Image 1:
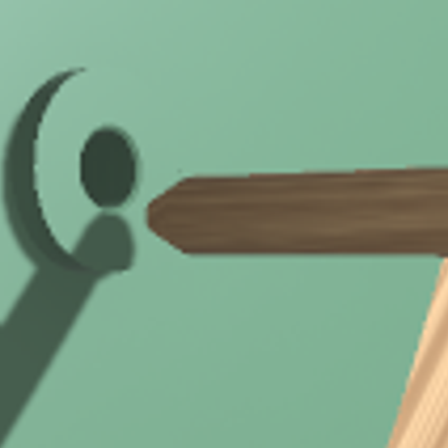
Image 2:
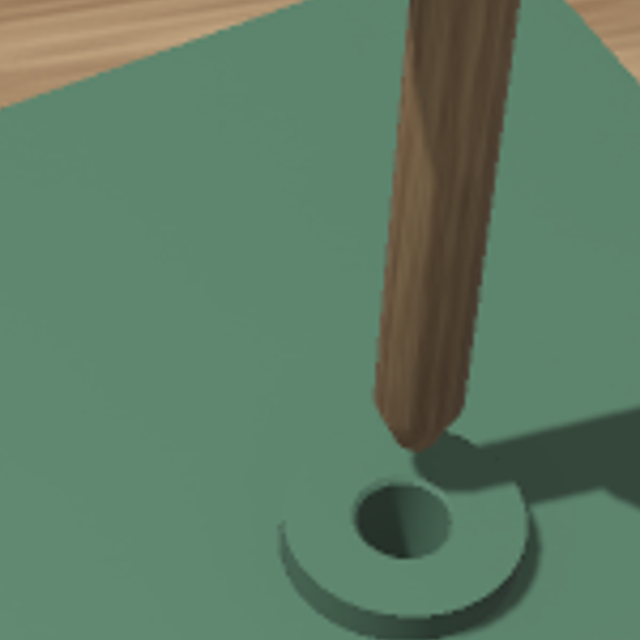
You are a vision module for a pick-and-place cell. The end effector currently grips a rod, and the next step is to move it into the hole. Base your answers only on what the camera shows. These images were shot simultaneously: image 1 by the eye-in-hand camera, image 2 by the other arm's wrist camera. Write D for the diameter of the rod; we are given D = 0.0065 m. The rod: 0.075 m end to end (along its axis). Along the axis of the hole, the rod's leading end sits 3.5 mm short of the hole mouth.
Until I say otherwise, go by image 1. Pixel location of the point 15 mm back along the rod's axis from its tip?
[297, 214]

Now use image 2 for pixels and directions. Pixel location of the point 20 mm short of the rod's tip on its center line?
[439, 215]

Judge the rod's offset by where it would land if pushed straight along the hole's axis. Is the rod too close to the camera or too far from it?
Too far

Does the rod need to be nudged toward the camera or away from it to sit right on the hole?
Toward it

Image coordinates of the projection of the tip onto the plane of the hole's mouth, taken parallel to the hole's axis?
[409, 468]

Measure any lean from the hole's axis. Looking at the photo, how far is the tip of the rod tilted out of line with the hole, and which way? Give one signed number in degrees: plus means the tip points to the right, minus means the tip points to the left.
2°

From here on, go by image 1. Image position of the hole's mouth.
[111, 169]

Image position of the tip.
[156, 216]

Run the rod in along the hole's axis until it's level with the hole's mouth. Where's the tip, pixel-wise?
[128, 217]

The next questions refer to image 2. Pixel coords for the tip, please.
[414, 436]

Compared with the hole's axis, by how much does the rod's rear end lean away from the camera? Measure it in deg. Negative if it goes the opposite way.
2

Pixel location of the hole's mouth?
[404, 517]

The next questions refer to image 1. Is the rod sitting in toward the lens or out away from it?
out

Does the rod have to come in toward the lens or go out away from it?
in
